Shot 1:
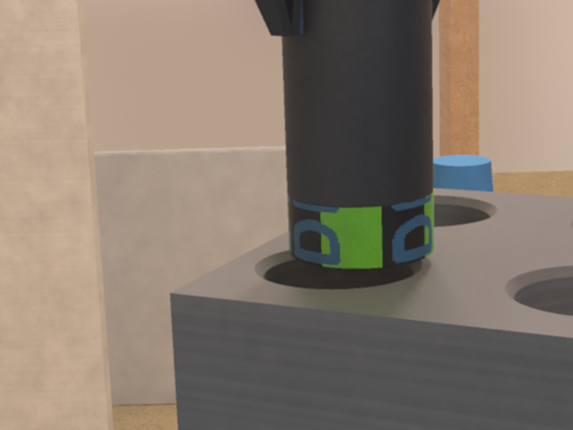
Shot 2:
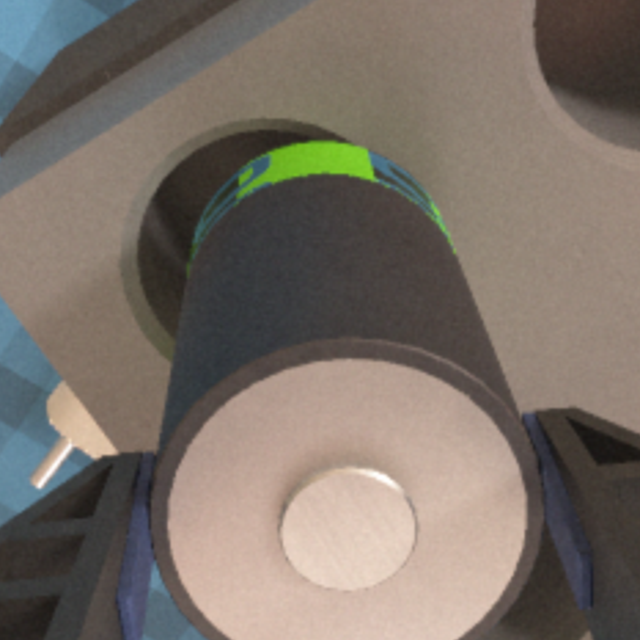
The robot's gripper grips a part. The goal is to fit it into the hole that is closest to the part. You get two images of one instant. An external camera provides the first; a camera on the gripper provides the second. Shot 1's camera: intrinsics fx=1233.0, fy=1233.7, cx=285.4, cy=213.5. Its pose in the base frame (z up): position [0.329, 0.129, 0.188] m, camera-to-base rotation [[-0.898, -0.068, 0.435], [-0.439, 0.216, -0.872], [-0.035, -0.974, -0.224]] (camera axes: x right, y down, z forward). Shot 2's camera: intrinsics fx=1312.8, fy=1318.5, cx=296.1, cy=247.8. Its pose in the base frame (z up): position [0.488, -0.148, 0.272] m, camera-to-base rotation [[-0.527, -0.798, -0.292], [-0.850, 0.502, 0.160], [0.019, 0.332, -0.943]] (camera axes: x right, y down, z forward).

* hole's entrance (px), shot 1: (338, 265)
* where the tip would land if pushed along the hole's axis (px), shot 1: (361, 260)

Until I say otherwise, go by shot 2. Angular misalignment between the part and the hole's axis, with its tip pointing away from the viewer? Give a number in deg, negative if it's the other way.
0
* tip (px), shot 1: (361, 250)
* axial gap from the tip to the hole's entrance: 2.3 mm
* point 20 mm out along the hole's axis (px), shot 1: (335, 178)
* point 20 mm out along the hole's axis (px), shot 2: (268, 323)
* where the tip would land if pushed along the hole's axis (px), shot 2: (320, 261)
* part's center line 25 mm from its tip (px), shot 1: (358, 142)
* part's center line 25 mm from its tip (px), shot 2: (329, 347)
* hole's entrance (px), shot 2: (268, 263)
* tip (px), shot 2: (320, 267)
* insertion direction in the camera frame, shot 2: [-0.02, -0.33, 0.94]
